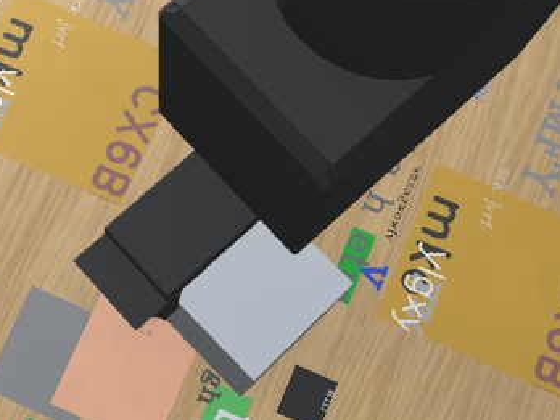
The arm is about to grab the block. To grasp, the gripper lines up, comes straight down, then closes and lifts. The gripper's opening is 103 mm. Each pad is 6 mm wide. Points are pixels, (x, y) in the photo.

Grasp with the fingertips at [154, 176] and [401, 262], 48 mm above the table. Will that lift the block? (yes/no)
no
